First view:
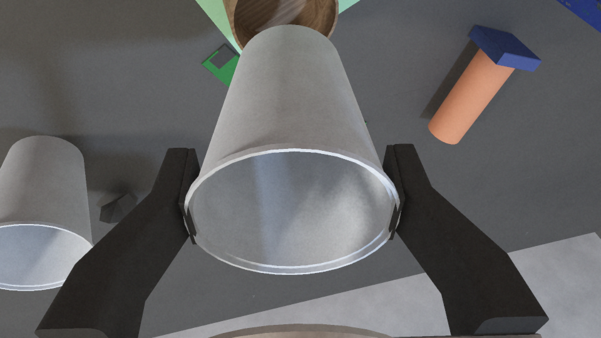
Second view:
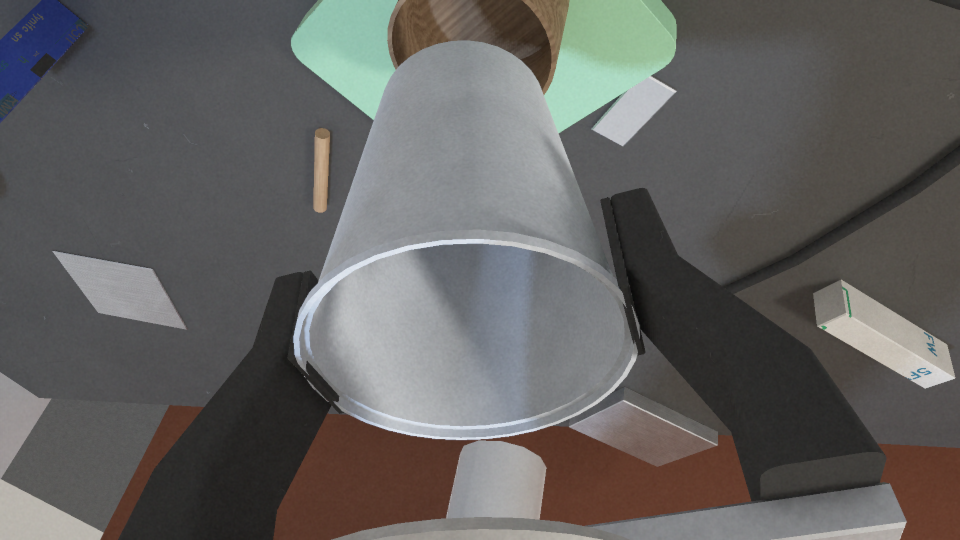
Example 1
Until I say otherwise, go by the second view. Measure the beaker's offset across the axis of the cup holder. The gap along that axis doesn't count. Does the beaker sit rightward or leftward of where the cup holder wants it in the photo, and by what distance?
Rightward, 3.3 mm
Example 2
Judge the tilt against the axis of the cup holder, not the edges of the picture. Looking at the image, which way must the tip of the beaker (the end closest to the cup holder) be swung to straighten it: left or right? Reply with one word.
right
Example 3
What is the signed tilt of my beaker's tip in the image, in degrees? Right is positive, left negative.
-11°
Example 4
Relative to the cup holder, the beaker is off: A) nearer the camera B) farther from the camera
A
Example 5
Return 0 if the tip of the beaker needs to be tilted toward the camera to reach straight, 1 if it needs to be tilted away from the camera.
0
